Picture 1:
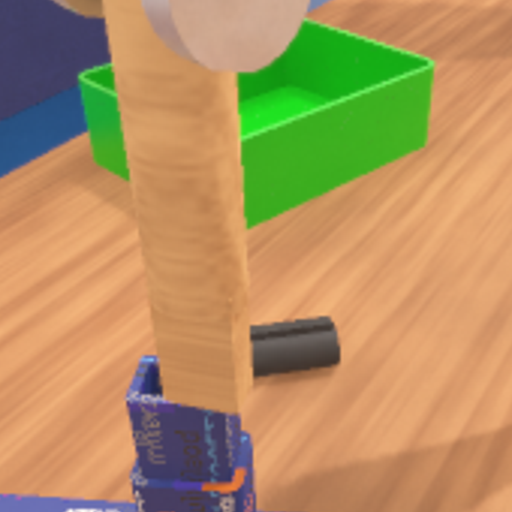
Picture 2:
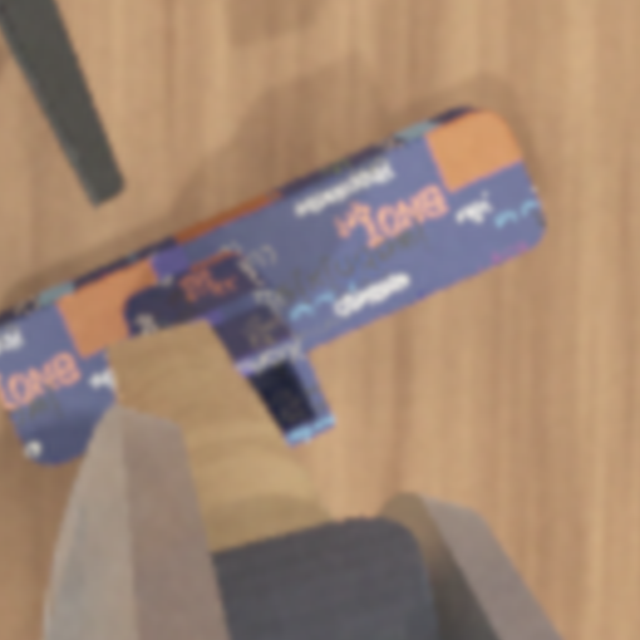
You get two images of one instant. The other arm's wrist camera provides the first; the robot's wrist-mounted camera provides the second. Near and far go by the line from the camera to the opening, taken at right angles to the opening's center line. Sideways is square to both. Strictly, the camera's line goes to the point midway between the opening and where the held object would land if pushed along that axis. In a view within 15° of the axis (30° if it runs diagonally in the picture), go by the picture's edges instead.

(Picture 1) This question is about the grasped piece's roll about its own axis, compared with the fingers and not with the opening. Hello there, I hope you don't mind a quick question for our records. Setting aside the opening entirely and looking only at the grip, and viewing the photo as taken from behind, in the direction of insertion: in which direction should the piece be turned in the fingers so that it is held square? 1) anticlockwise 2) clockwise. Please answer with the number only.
2

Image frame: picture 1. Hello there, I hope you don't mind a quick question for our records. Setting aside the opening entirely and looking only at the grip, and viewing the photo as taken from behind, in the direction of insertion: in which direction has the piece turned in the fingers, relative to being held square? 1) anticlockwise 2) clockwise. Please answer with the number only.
1

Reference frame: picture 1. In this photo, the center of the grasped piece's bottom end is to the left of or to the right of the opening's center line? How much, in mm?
Right, 4 mm

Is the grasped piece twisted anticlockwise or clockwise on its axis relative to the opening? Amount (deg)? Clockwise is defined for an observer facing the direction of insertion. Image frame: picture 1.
Clockwise, 10 degrees

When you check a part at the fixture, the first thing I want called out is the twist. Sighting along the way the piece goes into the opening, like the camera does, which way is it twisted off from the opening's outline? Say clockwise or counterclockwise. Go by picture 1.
clockwise

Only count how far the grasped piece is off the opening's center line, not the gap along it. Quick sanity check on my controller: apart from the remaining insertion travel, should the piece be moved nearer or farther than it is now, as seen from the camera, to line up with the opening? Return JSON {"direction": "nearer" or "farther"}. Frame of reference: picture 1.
{"direction": "farther"}

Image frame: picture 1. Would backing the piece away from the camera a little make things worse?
No
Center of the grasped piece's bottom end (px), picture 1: [209, 394]
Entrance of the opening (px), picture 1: [182, 380]
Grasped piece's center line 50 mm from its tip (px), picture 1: [175, 79]
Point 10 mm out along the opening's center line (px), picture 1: [176, 336]
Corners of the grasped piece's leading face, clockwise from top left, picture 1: [183, 374], [251, 386], [236, 415], [166, 401]
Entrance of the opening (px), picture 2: [254, 410]
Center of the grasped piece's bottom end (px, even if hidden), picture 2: [161, 360]
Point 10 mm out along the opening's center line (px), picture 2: [269, 435]
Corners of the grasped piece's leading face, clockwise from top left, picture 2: [106, 344], [202, 320], [215, 376], [120, 401]
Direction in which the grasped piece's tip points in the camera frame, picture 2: [-0.09, -0.07, 0.99]
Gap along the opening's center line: 9 mm
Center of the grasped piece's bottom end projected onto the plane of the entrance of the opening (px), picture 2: [152, 341]
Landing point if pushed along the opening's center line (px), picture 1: [213, 435]
